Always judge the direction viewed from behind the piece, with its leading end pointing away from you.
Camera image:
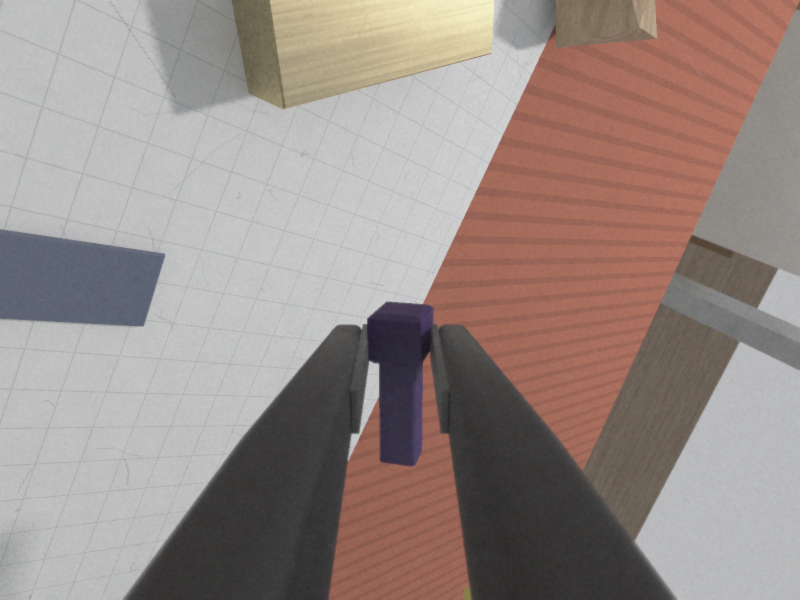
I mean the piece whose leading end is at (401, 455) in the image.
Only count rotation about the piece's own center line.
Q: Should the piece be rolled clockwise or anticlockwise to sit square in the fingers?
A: Anticlockwise

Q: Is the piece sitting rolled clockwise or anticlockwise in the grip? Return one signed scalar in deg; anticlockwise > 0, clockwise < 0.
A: -15.7
